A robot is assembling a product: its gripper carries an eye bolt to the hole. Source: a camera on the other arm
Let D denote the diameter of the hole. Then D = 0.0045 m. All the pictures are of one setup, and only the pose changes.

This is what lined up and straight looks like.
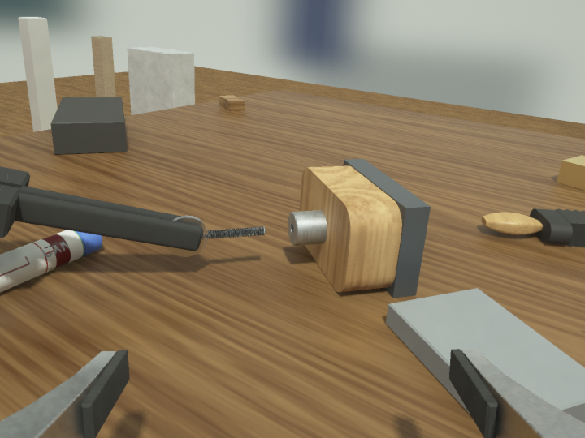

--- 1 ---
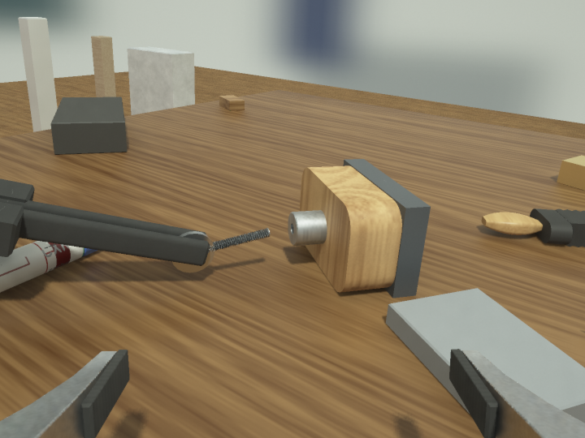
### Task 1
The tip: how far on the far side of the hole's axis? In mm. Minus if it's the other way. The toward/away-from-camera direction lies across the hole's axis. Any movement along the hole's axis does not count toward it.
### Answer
-2.2
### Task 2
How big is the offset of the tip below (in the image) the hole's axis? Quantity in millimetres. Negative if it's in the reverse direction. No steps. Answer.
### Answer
0.7
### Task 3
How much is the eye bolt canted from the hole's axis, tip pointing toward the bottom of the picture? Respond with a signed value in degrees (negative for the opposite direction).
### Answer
-10
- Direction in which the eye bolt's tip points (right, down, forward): [0.94, -0.23, 0.27]

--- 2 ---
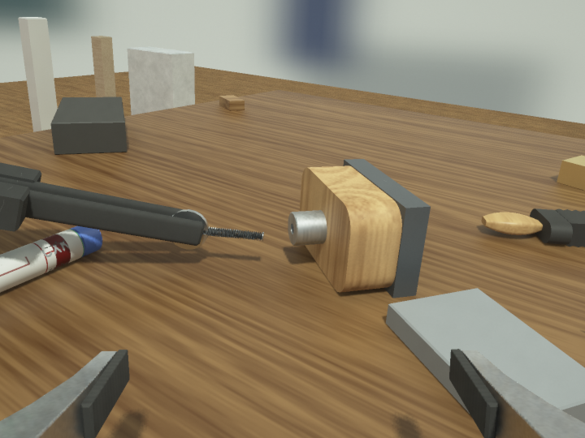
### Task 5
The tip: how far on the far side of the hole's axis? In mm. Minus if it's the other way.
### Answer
1.9
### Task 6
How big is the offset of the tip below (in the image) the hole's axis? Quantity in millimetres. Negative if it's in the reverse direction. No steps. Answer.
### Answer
2.3
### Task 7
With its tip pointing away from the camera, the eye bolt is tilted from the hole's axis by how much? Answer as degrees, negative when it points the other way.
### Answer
-17
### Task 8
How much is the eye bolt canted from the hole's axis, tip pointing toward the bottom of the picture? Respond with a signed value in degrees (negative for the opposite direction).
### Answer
9
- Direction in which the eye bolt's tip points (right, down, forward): [1.00, 0.09, -0.03]

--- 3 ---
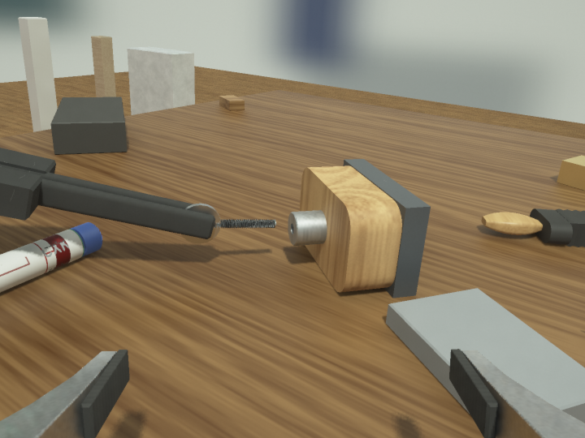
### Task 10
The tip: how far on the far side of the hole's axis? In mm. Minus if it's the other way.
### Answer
4.6
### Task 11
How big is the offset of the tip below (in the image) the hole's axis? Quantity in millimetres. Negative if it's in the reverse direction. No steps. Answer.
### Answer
-2.6
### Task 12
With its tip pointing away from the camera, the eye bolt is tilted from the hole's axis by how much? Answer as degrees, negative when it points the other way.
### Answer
-1
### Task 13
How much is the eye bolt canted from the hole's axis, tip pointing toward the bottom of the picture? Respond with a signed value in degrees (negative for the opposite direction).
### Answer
4
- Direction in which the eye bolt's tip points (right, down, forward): [0.97, 0.02, 0.25]

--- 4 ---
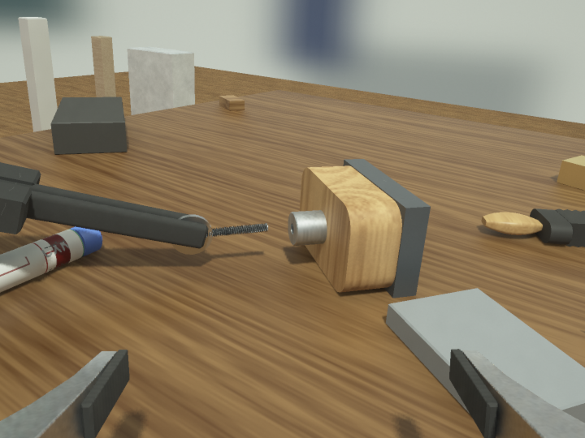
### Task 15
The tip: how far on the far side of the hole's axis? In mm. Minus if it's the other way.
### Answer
4.8
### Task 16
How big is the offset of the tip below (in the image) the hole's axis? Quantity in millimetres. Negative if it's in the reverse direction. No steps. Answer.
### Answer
-1.4
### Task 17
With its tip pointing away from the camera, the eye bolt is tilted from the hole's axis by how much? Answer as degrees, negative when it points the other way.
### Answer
-3
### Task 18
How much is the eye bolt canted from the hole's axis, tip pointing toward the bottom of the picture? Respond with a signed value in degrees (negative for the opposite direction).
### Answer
-2
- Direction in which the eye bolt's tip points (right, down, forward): [0.97, -0.08, 0.22]

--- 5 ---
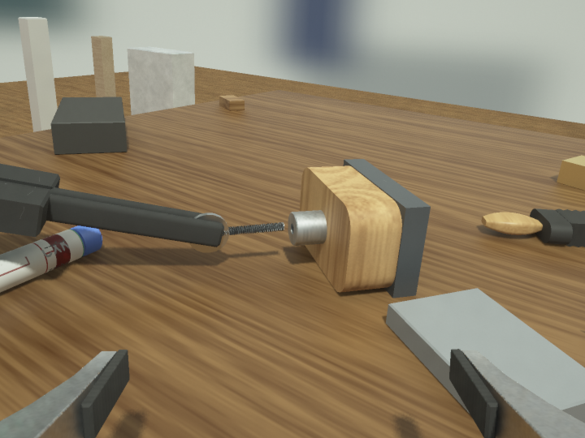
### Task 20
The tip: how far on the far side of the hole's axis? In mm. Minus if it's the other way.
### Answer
3.1
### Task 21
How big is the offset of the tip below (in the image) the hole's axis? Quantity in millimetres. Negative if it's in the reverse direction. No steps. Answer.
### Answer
-1.3
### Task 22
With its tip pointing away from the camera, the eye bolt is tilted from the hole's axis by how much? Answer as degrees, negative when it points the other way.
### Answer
-3
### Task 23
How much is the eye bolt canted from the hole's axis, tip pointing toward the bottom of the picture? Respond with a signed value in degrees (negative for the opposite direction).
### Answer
-1
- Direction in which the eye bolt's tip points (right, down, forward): [0.97, -0.07, 0.21]
